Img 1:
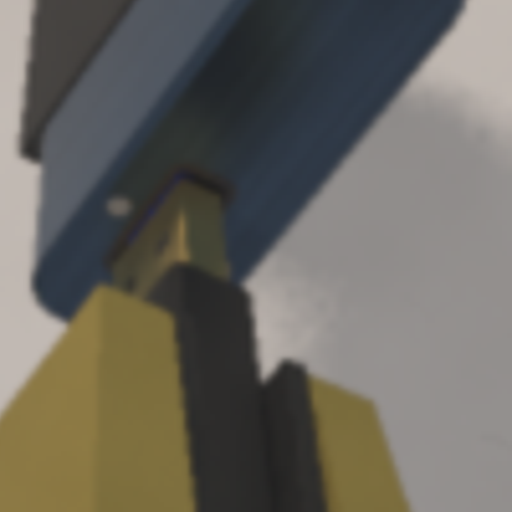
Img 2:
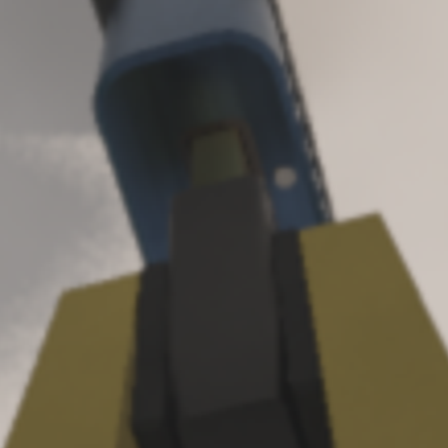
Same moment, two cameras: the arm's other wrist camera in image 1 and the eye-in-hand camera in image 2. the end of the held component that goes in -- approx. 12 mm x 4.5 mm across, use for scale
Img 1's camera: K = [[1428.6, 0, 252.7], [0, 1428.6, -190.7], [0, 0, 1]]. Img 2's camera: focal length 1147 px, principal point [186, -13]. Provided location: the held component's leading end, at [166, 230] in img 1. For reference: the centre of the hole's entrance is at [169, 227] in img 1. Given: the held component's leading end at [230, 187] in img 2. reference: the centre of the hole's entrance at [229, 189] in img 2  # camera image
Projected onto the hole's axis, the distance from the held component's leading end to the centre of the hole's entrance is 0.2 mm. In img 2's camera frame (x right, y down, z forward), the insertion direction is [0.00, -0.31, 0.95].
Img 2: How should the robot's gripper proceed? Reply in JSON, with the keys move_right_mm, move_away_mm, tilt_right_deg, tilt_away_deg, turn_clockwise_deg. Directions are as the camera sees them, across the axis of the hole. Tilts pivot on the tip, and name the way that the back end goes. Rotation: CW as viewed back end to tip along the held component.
{"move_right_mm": -0.1, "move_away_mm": 0.4, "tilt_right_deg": 0, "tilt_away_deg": 0, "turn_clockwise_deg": 0}

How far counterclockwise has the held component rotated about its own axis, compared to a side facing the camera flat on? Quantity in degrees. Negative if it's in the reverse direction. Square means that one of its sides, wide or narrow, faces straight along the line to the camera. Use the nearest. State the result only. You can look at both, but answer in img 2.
11

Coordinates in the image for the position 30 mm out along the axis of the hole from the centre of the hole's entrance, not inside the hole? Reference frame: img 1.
[181, 505]

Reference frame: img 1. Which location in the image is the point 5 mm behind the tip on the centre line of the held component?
[168, 269]

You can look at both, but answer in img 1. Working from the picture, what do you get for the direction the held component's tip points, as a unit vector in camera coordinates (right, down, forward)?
[-0.08, -0.42, 0.90]

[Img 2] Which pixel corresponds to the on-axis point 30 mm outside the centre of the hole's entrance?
[246, 389]

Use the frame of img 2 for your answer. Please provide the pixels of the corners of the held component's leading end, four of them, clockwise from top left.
[190, 138], [236, 126], [269, 234], [224, 246]

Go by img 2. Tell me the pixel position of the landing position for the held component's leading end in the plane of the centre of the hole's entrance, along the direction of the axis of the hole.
[230, 186]

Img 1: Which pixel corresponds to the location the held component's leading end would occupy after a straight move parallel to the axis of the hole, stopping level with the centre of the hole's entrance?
[166, 229]
